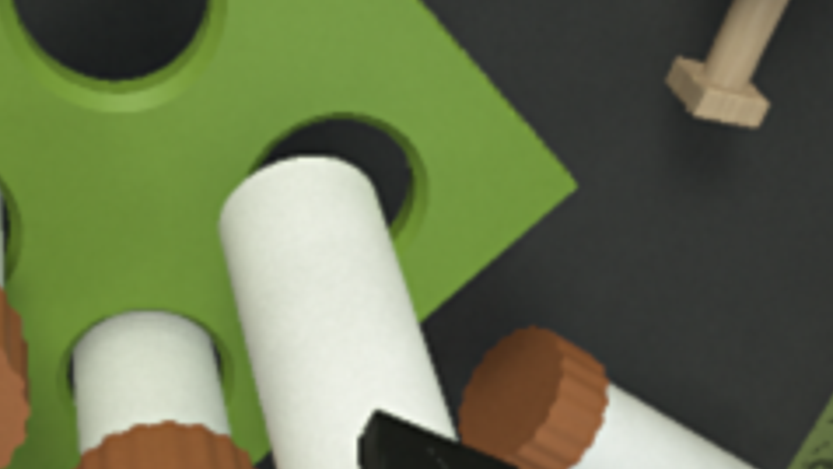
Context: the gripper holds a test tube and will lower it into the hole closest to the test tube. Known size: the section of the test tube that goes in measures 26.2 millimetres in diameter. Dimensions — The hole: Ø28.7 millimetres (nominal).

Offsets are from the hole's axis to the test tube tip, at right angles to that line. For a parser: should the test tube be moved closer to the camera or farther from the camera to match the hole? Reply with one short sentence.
It should be moved farther from the camera.

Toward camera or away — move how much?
5 mm away from the camera.

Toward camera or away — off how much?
5 mm toward the camera.

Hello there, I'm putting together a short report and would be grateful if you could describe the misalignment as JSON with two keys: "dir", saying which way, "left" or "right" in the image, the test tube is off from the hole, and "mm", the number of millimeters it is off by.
{"dir": "left", "mm": 7}

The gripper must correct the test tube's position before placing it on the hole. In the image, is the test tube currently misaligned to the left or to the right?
To the left

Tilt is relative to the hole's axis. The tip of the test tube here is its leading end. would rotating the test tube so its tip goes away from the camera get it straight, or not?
yes

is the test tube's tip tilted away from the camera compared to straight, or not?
no

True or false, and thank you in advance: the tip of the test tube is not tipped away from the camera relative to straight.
True
